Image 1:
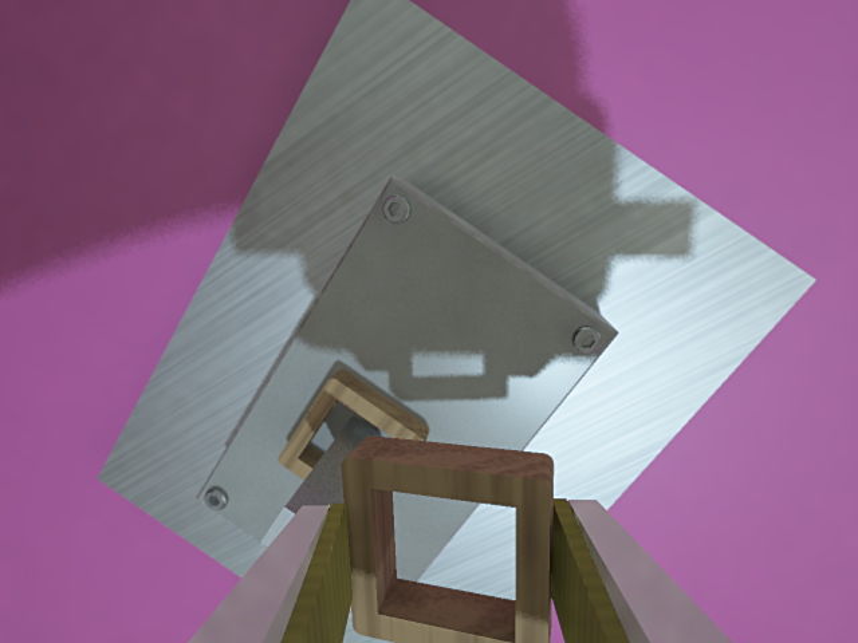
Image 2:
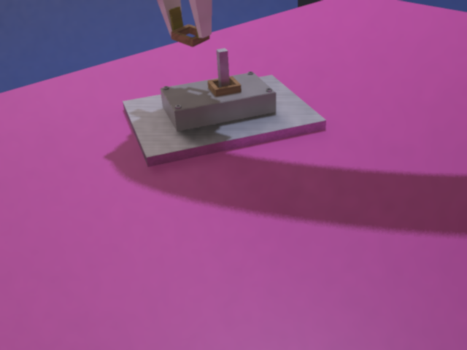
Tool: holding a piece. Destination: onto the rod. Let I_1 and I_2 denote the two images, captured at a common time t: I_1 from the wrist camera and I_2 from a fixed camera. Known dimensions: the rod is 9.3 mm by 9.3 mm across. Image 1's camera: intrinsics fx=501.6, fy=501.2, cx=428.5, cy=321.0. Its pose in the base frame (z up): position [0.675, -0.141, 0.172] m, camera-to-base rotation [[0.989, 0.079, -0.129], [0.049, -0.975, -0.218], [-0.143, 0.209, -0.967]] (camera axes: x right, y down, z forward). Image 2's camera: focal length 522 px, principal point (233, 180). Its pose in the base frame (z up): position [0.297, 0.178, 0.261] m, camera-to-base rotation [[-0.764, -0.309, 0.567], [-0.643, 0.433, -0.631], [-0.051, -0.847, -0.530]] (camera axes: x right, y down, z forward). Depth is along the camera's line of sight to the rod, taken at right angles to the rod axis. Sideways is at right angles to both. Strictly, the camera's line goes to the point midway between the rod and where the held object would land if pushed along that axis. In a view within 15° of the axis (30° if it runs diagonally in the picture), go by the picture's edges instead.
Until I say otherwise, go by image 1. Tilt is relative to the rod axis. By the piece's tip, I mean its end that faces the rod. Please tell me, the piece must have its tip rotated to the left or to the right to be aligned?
To the left.

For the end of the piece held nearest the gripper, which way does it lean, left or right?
left

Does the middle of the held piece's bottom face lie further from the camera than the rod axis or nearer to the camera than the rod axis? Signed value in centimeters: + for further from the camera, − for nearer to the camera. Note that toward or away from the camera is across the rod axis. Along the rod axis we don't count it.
-2.19

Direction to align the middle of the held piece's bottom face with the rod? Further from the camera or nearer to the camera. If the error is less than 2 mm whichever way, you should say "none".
further

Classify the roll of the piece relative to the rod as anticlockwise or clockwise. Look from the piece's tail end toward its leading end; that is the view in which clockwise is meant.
anticlockwise

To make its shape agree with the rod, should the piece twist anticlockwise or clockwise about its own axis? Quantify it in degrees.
36° clockwise

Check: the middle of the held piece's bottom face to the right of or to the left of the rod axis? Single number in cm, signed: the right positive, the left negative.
+2.40

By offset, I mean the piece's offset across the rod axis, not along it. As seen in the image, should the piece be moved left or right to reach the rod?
Left
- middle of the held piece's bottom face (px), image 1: (455, 531)
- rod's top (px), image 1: (293, 539)
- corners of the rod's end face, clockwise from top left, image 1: (284, 506), (327, 536), (302, 570), (260, 542)
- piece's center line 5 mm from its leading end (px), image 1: (447, 551)
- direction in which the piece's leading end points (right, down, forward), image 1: [0.29, -0.19, 0.94]
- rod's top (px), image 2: (221, 50)
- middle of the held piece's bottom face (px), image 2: (190, 39)
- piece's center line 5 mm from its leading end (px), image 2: (190, 34)
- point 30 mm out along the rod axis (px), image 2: (220, 19)
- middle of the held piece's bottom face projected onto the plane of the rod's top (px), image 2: (191, 48)
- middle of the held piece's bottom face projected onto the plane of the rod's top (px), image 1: (461, 495)
